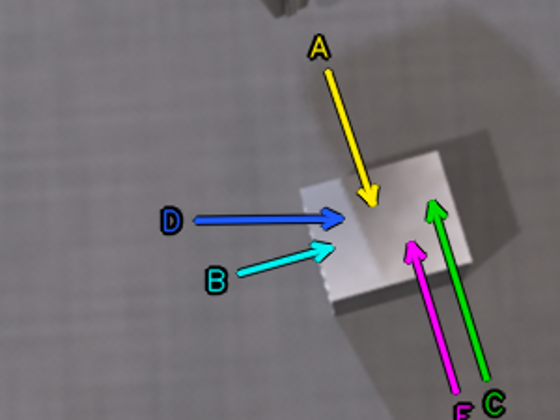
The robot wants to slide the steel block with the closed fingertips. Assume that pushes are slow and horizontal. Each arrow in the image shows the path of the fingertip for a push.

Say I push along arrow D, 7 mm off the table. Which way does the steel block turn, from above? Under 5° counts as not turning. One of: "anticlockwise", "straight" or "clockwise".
clockwise
